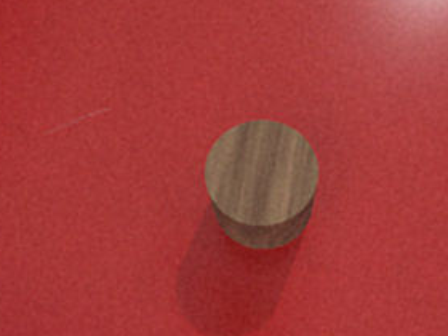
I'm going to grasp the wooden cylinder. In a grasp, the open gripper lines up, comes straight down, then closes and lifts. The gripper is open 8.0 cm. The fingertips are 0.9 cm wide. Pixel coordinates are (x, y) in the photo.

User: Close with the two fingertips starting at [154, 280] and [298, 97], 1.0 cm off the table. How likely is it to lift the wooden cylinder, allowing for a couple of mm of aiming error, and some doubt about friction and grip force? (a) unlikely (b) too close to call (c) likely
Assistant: b
